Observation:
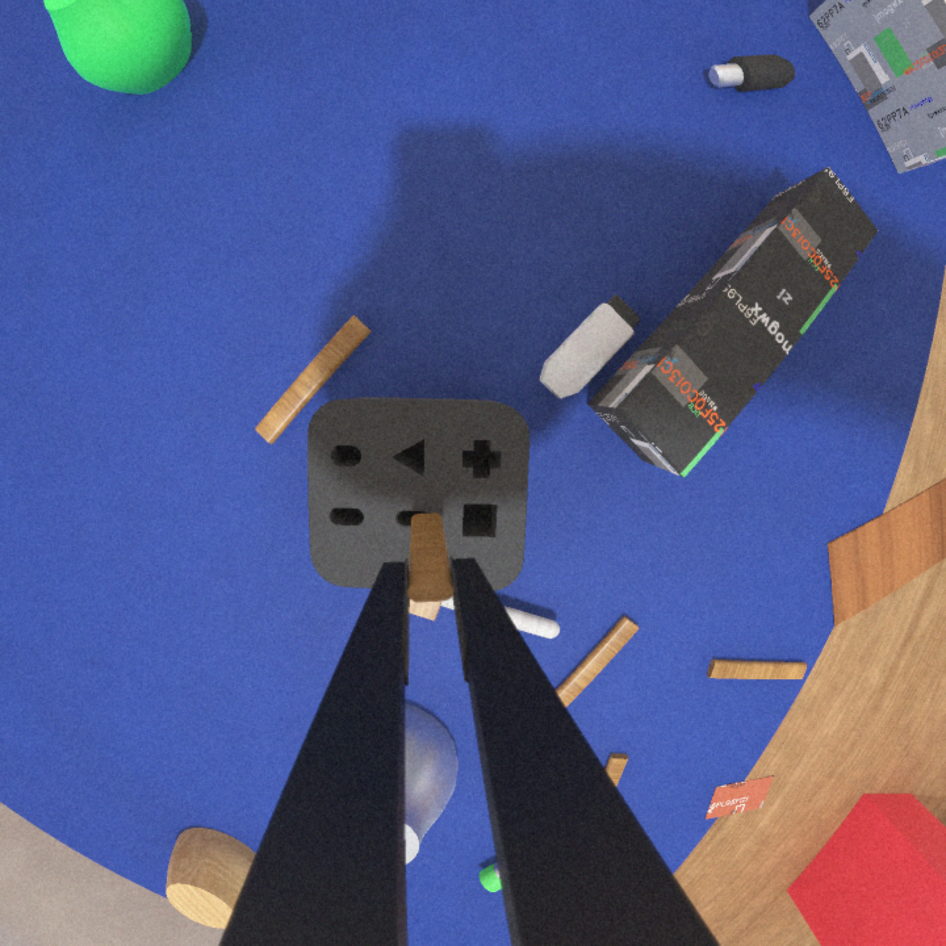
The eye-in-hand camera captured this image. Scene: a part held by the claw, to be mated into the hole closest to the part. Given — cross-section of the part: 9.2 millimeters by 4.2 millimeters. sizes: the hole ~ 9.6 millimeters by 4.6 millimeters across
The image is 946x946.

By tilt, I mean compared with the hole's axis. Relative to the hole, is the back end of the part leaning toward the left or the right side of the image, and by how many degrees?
Toward the right side, 4 degrees
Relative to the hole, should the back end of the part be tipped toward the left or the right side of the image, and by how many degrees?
Toward the left side, 4 degrees
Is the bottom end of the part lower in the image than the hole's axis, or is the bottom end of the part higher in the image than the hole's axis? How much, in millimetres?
0 mm
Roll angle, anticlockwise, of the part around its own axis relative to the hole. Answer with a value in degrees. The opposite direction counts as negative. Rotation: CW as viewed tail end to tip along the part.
4
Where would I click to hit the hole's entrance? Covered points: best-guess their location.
(412, 518)
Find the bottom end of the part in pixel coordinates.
(426, 520)
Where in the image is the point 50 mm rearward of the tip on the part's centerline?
(430, 581)
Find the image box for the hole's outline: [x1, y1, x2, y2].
[397, 511, 427, 526]
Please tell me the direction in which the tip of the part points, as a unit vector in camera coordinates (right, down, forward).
[-0.10, -0.17, 0.98]
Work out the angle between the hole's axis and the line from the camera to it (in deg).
14 degrees
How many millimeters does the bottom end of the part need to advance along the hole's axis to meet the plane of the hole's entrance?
Unclear from nearly end-on: roughly 0 to 8 mm. A look from the side would help.
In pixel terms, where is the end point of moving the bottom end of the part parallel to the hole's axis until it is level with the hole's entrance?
(427, 518)
